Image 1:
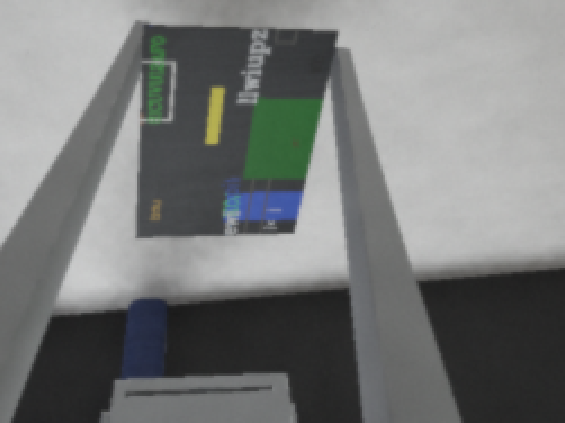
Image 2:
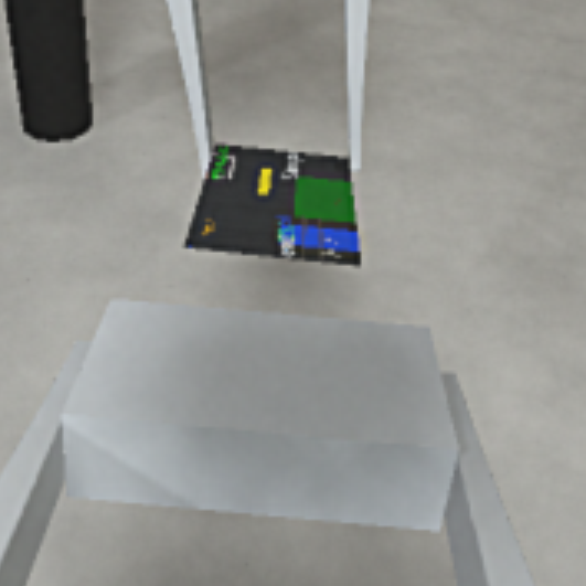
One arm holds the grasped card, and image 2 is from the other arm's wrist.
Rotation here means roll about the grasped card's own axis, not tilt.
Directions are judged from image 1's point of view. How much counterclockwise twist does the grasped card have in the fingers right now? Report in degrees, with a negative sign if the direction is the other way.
10
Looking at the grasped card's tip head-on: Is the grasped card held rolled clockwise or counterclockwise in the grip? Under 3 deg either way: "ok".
clockwise
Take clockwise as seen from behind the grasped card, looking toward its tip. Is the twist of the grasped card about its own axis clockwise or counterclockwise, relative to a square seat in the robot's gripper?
counterclockwise
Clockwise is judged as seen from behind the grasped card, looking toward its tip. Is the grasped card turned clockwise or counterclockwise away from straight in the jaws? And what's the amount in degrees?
counterclockwise, 10 deg
